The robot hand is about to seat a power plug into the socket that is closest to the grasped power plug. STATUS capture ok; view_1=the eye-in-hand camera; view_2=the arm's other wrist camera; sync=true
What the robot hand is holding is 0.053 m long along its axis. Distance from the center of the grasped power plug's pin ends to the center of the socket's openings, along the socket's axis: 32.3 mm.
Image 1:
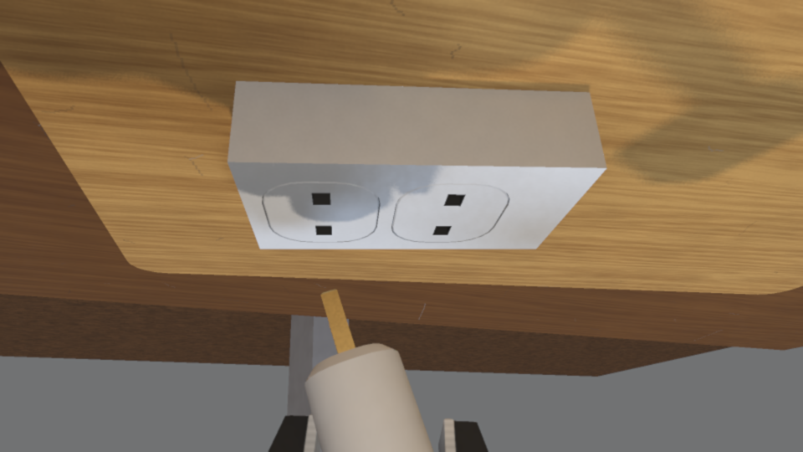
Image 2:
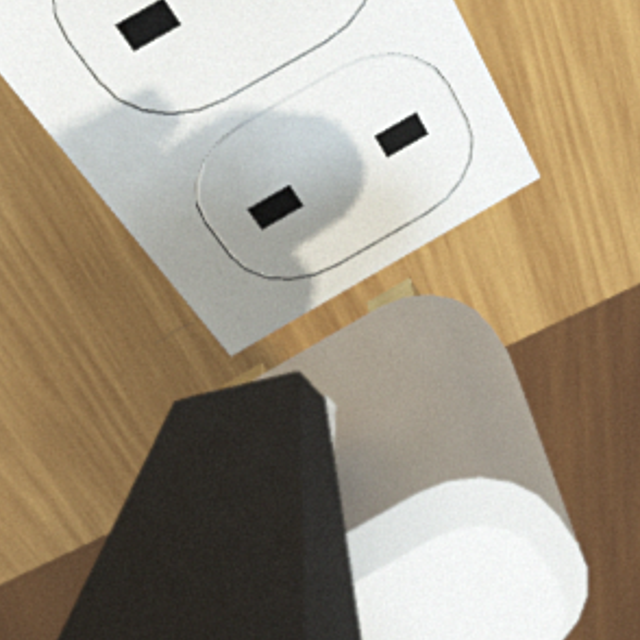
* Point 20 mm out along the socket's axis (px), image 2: [378, 255]
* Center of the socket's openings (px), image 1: [322, 215]
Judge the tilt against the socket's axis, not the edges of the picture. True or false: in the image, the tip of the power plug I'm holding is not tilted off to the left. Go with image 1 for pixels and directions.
False
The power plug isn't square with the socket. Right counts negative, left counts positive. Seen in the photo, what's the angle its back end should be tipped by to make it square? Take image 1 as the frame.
17°
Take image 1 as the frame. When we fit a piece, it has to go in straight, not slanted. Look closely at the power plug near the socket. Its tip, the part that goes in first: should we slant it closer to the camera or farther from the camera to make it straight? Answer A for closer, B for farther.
A
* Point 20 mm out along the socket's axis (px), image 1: [321, 278]
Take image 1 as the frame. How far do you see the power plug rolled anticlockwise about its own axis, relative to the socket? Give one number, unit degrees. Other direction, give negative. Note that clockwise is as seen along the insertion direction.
3
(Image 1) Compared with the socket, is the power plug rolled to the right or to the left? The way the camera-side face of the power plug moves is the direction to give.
Left
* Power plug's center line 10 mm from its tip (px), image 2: [326, 387]
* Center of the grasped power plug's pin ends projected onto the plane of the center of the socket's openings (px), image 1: [334, 199]
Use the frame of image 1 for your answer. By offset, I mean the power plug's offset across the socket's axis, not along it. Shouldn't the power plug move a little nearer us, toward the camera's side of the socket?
No
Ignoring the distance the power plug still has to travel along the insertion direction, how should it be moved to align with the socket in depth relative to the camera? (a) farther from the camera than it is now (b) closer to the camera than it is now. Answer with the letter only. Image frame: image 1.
a
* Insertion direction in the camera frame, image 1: [-0.04, -0.91, 0.41]
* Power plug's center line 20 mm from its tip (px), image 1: [355, 384]
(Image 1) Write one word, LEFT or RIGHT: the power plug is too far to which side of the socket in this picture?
RIGHT
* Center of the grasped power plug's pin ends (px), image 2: [321, 342]
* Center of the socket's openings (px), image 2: [338, 171]
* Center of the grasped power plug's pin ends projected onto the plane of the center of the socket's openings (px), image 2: [265, 191]
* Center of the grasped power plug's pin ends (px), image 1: [333, 310]
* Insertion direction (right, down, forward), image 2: [-0.31, -0.48, 0.82]
